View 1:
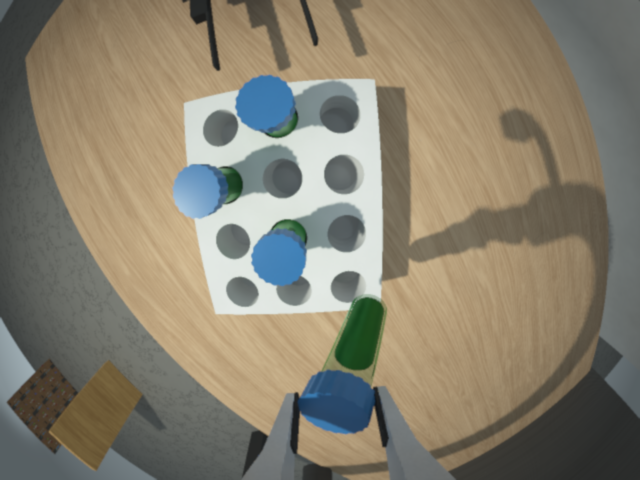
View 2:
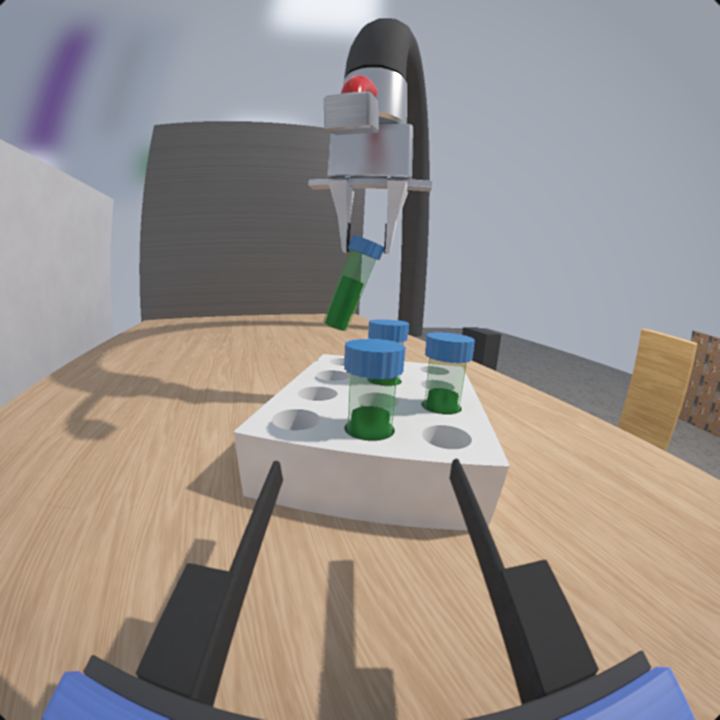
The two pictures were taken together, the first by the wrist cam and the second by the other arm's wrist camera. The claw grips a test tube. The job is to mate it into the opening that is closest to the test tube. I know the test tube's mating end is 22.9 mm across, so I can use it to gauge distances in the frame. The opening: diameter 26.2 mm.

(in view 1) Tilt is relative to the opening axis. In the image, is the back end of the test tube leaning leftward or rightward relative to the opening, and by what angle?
Leftward, 19°
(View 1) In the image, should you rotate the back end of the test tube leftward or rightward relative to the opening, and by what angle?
Rightward, 19°
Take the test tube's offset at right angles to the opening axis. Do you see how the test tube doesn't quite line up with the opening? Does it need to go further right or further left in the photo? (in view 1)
It needs to go further left.
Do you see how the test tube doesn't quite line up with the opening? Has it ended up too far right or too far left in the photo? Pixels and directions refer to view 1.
It's ended up too far right.
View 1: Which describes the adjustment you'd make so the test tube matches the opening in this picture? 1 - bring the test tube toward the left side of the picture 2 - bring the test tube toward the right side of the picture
1
